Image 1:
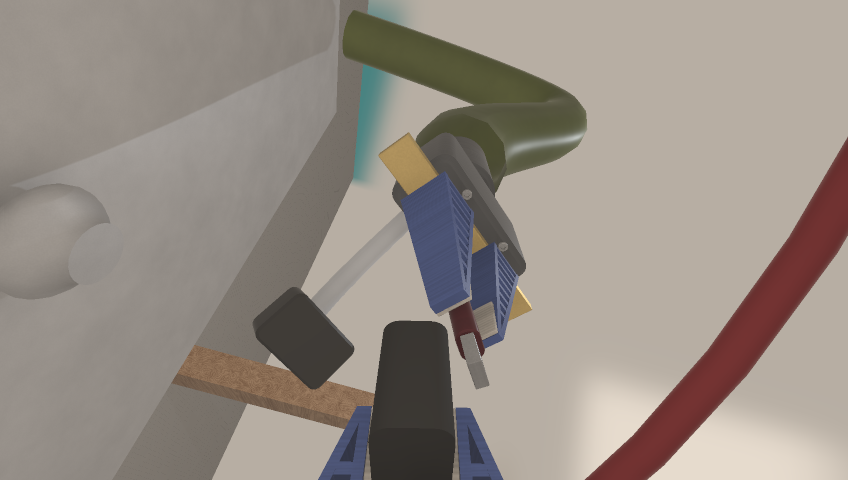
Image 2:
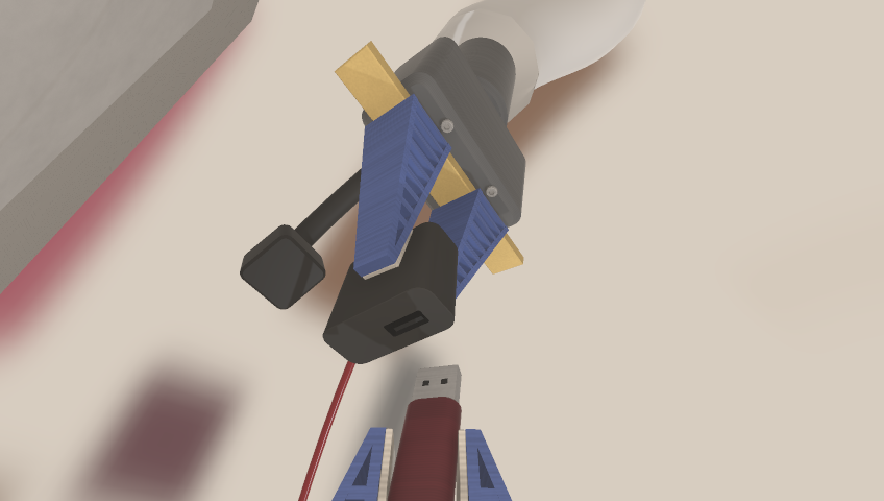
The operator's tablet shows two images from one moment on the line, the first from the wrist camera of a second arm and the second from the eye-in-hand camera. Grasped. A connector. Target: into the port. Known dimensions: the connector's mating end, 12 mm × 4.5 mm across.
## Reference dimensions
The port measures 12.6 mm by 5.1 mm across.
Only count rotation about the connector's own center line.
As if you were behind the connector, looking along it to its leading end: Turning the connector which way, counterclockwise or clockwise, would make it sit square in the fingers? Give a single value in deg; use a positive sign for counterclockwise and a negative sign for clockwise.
-18
